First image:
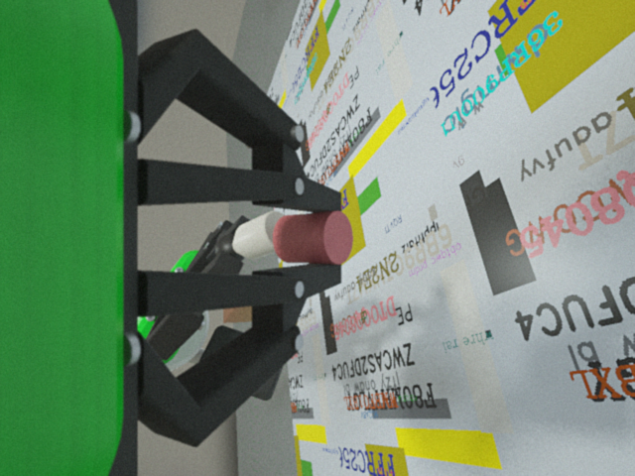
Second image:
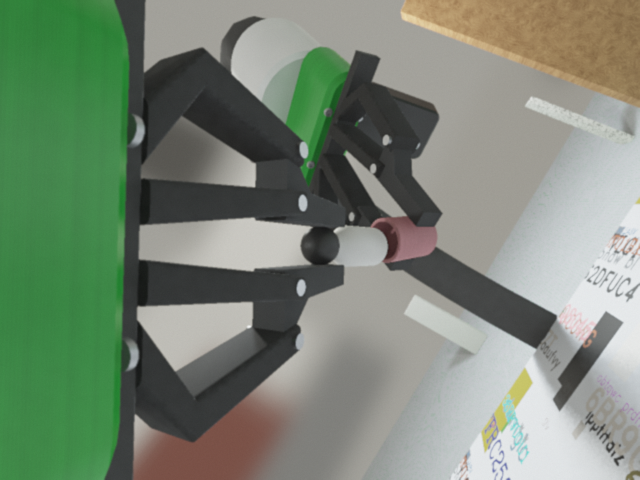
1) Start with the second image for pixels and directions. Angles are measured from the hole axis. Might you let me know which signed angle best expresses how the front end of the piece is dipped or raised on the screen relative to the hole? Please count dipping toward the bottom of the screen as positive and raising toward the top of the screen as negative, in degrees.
+6°

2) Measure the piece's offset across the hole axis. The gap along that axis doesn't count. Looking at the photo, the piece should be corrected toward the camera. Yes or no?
Yes

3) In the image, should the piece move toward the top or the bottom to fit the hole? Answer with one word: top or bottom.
top

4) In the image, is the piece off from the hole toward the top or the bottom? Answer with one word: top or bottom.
bottom

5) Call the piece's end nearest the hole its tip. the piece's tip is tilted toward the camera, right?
no

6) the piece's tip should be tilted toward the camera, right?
yes
